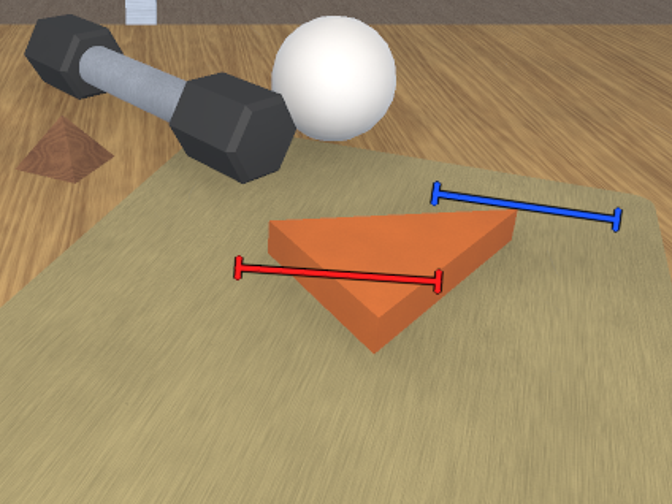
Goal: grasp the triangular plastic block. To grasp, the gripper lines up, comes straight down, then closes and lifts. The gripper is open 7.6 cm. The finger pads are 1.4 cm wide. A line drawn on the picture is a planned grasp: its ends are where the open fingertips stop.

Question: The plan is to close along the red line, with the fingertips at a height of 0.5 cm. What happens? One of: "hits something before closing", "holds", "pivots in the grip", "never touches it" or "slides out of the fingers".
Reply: hits something before closing
